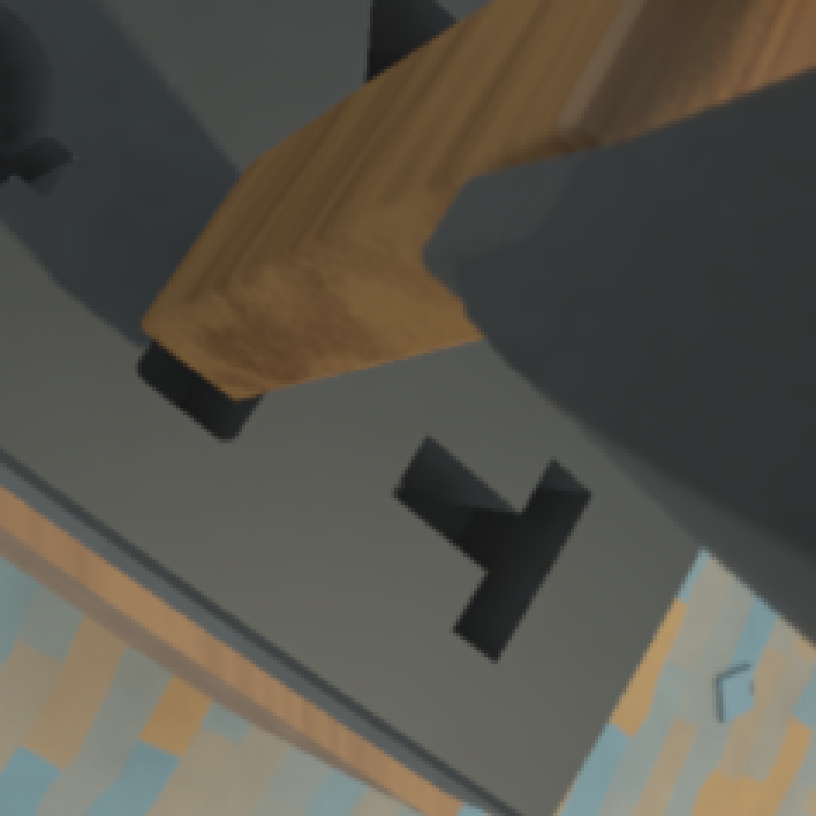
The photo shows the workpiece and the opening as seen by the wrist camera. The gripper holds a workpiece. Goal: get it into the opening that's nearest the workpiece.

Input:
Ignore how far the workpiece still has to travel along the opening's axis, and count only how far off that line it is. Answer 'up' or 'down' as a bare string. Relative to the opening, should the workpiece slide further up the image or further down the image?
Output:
down
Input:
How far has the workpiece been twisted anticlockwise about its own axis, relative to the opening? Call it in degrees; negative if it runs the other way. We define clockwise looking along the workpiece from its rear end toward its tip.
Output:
0.0
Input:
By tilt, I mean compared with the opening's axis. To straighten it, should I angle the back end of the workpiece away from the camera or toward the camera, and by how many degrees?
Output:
Away from the camera, 2.3 degrees
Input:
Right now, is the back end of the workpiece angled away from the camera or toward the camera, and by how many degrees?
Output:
Toward the camera, 2.3 degrees
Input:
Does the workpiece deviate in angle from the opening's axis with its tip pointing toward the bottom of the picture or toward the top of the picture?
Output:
Down
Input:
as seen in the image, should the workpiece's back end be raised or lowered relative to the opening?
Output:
it should be lowered.
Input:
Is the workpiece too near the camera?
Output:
Yes
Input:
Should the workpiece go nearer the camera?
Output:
No
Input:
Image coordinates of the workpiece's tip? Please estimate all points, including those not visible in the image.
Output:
[244, 278]
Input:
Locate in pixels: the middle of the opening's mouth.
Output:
[239, 323]
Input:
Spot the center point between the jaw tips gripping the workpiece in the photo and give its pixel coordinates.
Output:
[628, 101]
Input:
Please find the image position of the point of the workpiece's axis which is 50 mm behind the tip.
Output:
[442, 185]
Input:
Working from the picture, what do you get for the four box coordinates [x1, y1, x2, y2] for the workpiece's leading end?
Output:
[145, 168, 336, 392]
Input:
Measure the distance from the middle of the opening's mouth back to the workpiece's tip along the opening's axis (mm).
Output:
12.7 mm
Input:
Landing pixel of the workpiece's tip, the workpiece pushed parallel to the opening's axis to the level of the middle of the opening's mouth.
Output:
[205, 285]
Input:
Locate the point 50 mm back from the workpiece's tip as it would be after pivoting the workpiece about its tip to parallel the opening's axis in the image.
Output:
[469, 240]
